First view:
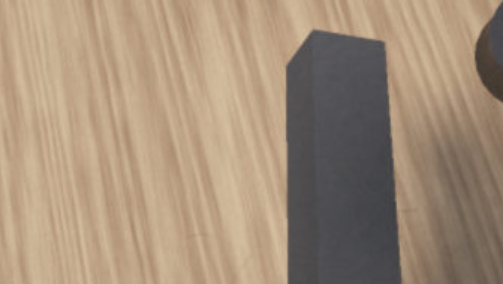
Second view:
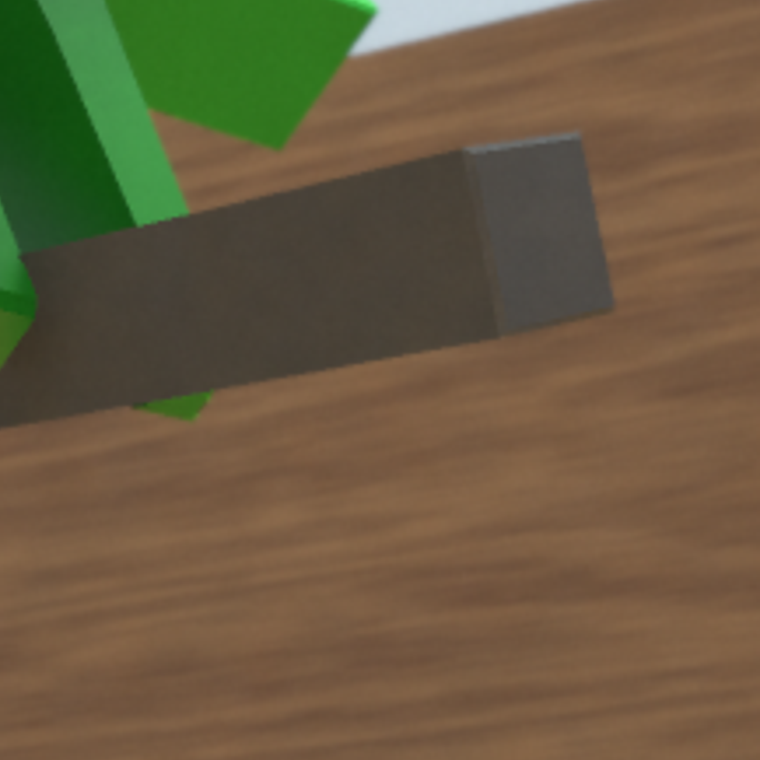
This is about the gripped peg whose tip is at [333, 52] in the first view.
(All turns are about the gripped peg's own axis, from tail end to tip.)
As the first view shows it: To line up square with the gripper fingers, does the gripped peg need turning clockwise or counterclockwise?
counterclockwise
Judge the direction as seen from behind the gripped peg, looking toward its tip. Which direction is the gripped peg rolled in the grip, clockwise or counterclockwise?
clockwise
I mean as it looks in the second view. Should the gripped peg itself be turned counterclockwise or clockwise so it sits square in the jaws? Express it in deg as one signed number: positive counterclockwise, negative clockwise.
-18.4
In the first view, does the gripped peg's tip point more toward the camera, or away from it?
away
